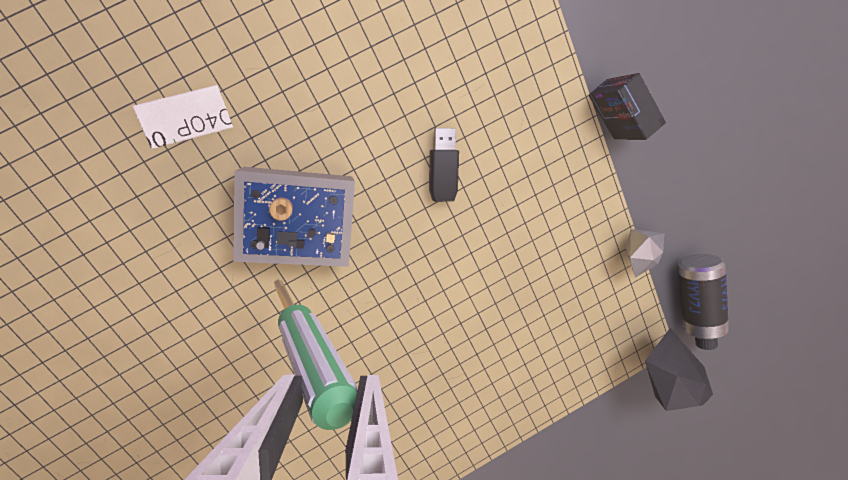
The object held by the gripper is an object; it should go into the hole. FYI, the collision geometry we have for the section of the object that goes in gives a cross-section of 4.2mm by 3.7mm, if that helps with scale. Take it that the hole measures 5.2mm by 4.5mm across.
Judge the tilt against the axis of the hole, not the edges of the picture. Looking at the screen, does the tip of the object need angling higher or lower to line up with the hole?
Lower
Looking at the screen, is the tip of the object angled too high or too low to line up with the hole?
Too high
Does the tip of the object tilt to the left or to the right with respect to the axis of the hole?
Left
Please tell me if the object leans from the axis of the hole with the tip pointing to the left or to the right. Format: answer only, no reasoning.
Left
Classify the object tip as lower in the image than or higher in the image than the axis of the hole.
Lower
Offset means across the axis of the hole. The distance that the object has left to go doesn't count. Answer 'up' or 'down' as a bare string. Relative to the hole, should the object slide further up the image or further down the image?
up
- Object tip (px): [278, 283]
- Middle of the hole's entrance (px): [280, 210]
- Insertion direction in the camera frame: [-0.21, -0.24, 0.95]
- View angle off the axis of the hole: 11°
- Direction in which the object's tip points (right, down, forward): [-0.44, -0.25, 0.86]
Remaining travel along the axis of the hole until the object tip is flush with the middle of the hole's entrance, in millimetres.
Hard to tell when looking along the axis: probably 4 to 27 mm. A look from the side would help.
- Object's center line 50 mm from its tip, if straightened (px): [263, 328]
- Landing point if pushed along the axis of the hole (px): [281, 273]
